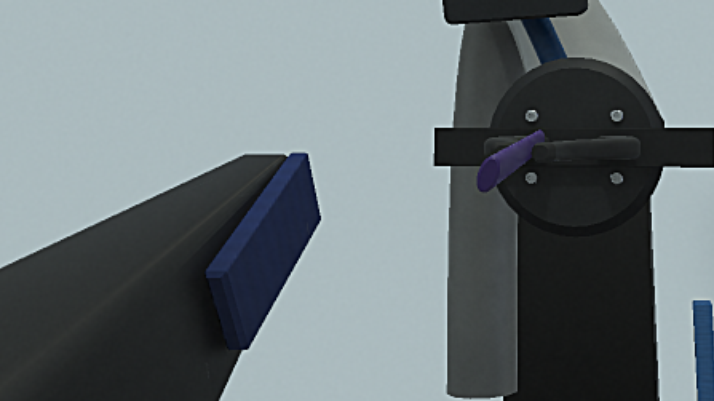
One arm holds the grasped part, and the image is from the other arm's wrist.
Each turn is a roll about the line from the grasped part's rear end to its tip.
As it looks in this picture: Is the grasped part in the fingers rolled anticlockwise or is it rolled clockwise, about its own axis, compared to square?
Clockwise
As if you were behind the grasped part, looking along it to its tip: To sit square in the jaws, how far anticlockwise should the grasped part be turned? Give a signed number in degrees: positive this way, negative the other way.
-20.7
